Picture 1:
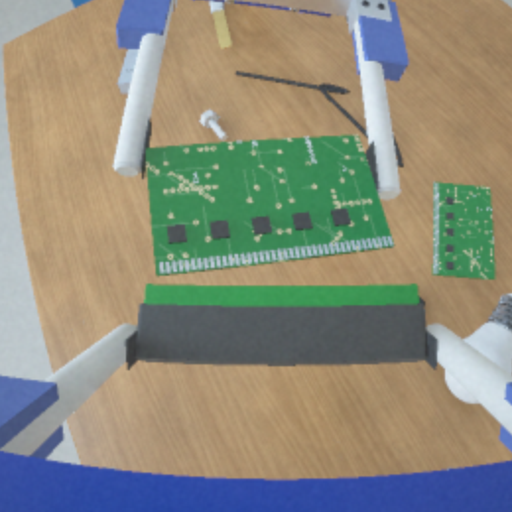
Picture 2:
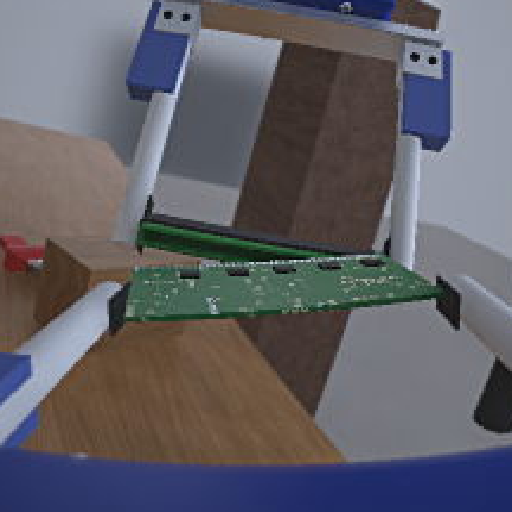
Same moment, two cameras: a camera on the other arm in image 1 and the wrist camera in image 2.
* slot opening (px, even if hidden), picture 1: [281, 288]
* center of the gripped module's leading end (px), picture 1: [282, 261]
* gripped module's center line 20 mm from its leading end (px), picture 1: [270, 207]
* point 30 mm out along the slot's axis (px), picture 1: [281, 203]
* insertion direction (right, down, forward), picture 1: [0.00, 0.90, -0.43]
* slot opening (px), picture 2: [263, 258]
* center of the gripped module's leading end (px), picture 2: [261, 264]
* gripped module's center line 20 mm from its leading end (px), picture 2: [273, 280]
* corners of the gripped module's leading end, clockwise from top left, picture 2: [139, 266], [376, 253], [376, 258], [139, 271]
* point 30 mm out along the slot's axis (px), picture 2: [260, 276]
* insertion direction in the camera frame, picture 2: [-0.01, 0.03, 1.00]
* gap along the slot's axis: 9.2 mm
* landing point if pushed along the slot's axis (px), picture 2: [262, 258]
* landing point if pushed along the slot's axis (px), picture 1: [282, 288]
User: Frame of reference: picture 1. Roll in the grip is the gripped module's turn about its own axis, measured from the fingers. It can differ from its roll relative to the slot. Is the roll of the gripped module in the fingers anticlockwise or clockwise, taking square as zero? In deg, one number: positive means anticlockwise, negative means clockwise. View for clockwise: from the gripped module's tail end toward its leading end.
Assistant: 0
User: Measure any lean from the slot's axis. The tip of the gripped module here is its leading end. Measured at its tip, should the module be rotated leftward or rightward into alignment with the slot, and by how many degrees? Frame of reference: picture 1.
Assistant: Leftward, 11°
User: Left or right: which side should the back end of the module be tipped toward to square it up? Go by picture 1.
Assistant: Right
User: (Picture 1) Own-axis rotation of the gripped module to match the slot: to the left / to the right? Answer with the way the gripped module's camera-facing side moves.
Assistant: left
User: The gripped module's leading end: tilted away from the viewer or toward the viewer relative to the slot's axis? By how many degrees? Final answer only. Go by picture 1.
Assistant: 1° toward
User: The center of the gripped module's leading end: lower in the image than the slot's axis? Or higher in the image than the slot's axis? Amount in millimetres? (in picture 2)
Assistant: 0.3 mm lower
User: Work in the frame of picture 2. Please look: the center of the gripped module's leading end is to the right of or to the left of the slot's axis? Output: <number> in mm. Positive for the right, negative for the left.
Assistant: -0.2
